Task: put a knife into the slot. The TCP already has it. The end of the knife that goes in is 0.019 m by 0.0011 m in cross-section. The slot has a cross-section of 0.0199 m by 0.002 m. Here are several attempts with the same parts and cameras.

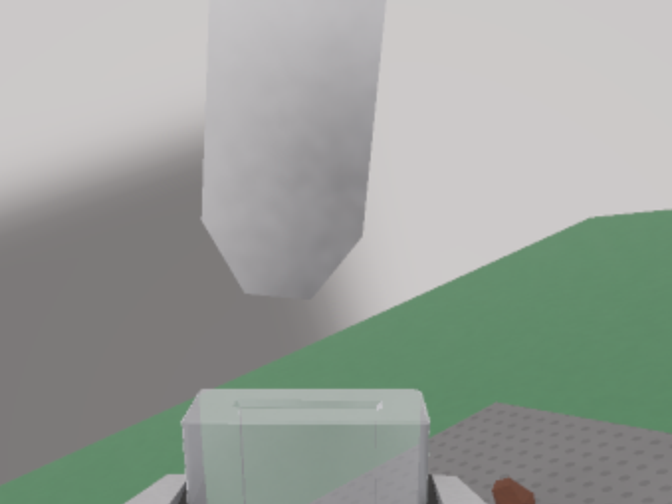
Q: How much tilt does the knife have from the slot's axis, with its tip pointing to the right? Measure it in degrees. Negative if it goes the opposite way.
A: -5
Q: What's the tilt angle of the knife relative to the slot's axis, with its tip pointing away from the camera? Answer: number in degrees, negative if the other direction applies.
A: -1
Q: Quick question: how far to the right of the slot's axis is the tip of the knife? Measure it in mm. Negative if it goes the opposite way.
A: -3.7
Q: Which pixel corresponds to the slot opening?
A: (308, 403)
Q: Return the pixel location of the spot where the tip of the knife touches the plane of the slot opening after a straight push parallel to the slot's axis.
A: (282, 435)
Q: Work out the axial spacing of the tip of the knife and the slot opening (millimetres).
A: 17.9 mm

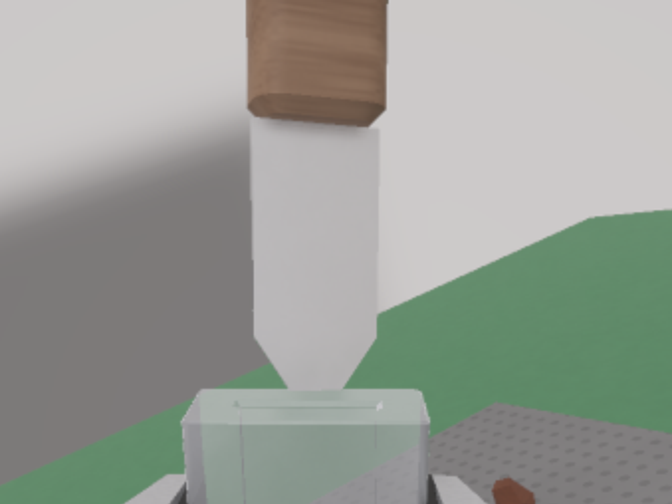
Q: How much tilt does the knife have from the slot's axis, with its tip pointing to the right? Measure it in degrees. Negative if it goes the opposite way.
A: -1
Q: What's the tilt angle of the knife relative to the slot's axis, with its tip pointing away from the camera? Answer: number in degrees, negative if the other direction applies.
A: -13
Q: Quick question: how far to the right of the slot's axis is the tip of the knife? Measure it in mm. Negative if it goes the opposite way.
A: 1.1
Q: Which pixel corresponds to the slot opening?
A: (308, 403)
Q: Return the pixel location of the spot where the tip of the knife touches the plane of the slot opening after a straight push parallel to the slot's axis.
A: (315, 393)
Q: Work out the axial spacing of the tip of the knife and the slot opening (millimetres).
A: 0.5 mm

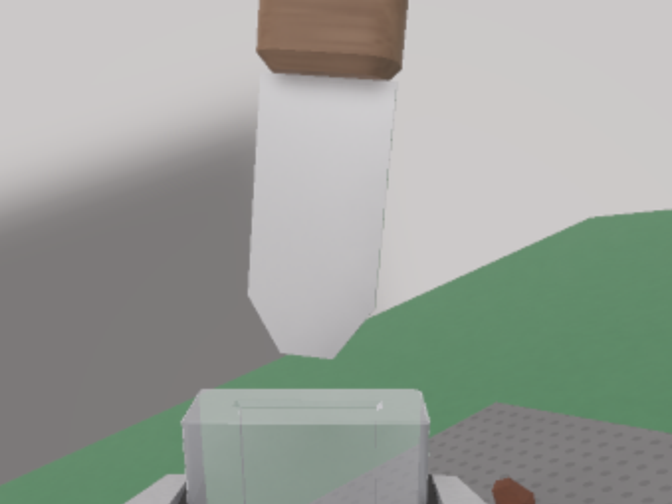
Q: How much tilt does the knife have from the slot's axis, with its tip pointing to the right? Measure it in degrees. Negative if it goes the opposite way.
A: -5
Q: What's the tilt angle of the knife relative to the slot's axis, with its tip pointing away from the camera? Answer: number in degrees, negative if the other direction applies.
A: -5
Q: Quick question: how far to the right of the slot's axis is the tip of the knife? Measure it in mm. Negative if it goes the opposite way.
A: -0.1
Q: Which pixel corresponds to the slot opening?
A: (308, 403)
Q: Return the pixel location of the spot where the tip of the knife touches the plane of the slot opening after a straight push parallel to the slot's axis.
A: (307, 392)
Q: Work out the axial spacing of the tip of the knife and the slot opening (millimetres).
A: 5.6 mm

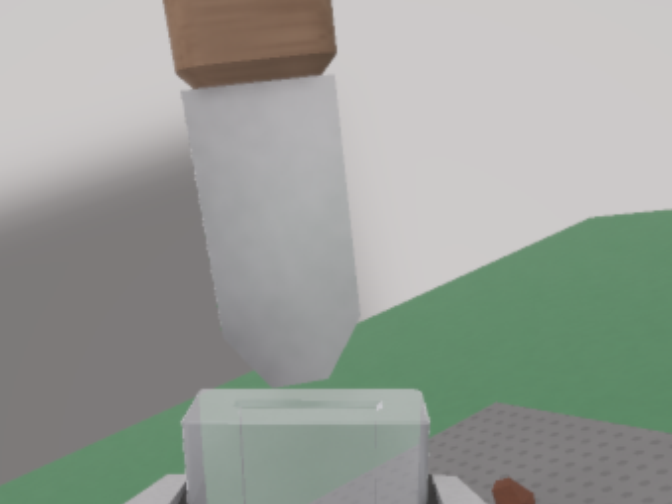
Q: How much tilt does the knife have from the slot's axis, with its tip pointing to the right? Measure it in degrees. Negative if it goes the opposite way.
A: 7
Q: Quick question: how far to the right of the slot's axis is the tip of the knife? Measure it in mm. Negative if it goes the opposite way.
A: -1.1
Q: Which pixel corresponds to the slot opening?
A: (308, 403)
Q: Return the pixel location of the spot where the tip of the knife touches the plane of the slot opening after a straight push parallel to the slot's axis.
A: (300, 411)
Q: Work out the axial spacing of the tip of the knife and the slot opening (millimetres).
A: 4.1 mm

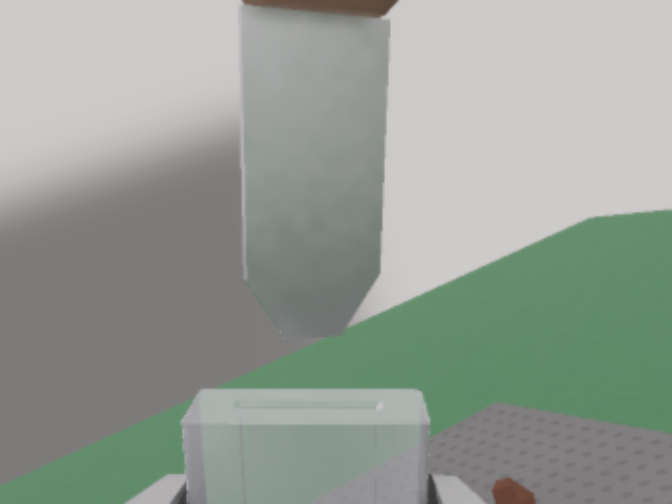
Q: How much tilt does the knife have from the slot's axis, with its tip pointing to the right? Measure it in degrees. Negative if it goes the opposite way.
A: -1
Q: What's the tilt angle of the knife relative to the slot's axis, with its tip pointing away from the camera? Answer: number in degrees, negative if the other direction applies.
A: 0
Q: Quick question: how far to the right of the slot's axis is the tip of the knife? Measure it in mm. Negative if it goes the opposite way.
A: 0.9
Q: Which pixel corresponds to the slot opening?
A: (308, 403)
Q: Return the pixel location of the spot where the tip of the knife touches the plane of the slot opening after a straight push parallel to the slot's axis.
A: (314, 416)
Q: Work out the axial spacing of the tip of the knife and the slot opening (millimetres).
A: 11.1 mm

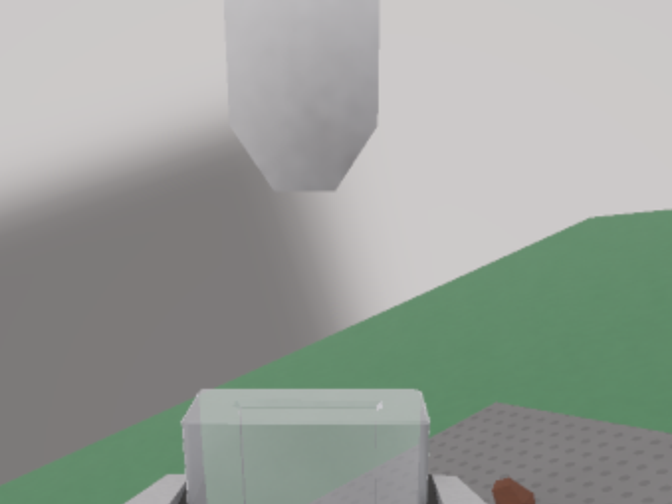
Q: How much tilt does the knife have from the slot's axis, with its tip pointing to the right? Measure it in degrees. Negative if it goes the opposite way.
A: 0
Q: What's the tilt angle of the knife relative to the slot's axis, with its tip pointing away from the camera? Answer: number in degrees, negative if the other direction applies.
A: 0
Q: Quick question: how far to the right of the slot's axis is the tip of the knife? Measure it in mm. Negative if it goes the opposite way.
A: 0.0
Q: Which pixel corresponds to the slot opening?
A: (308, 403)
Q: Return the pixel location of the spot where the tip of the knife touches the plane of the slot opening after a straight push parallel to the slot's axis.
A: (308, 403)
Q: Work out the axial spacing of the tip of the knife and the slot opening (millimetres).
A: 29.2 mm

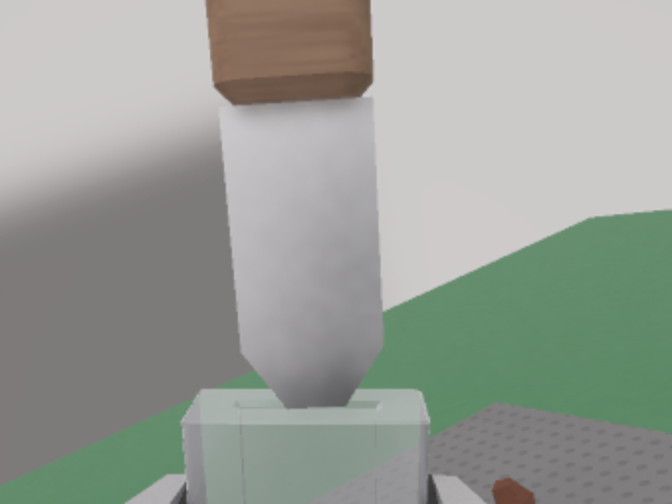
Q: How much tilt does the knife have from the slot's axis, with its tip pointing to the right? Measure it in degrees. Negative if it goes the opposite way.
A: 3
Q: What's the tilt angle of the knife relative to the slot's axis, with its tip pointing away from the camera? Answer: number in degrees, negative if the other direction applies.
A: -6
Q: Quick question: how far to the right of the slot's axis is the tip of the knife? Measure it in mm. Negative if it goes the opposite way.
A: 1.2
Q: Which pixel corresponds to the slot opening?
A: (308, 403)
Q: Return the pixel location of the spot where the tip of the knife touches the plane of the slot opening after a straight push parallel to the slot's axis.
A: (316, 421)
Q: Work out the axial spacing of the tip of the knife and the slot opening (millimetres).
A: 1.9 mm

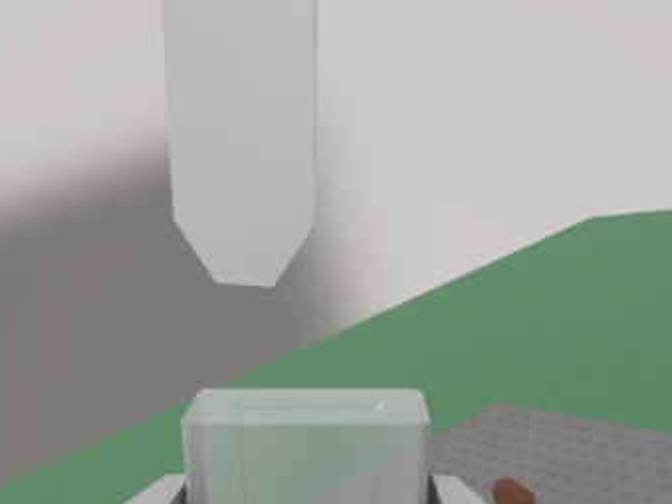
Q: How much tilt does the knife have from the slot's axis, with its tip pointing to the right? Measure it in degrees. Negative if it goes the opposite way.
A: -1
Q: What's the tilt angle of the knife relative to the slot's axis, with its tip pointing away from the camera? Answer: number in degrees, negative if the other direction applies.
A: 2
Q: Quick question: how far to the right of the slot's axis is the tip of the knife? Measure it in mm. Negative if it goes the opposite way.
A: -8.3
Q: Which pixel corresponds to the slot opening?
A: (308, 403)
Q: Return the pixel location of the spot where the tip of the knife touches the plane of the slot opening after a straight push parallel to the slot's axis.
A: (250, 409)
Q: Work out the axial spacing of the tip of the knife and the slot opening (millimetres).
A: 17.5 mm
